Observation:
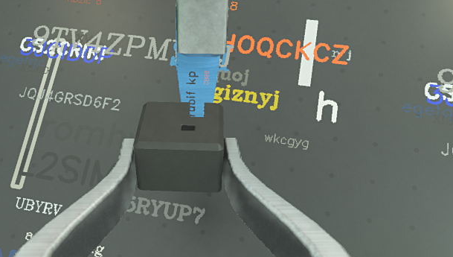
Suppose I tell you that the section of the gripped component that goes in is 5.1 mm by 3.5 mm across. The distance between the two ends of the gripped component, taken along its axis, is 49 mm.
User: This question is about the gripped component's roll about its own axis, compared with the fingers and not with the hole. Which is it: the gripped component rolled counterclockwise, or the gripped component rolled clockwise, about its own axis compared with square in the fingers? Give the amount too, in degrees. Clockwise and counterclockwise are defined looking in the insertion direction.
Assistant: Can't tell exactly from this view: probably between 22° clockwise and 10° counterclockwise. I'd look again from closer, or from another side.
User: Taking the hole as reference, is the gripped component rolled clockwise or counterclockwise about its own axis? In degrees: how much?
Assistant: Can't tell exactly from this view: somewhere between 17° clockwise and 14° counterclockwise. A closer look or another angle would help.
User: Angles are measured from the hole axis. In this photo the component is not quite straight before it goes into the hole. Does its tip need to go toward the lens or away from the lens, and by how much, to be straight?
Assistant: Away from the lens, 5°
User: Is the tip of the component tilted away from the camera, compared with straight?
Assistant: No
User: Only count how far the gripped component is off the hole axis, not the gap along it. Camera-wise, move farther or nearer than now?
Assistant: Farther
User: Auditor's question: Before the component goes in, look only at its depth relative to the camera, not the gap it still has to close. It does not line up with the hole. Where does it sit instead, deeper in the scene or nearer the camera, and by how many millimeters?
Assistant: Nearer the camera, 7.6 mm
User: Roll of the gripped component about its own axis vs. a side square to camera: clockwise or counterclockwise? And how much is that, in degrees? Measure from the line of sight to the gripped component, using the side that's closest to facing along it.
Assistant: Can't tell exactly from this view: somewhere between 16° clockwise and 16° counterclockwise. A closer look or another angle would help.
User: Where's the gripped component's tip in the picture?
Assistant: (197, 114)
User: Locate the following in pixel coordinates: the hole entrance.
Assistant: (187, 127)
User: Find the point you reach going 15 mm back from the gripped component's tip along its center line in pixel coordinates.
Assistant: (197, 75)
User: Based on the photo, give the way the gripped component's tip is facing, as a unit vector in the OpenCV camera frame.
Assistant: [0.01, 0.83, 0.56]
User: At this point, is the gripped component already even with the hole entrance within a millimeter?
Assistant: No
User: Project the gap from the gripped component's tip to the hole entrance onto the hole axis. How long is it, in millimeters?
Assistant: 10.9 mm
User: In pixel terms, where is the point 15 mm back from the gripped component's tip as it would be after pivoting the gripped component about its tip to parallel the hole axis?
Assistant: (197, 77)
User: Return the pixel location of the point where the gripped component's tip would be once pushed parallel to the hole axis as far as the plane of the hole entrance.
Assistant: (196, 139)
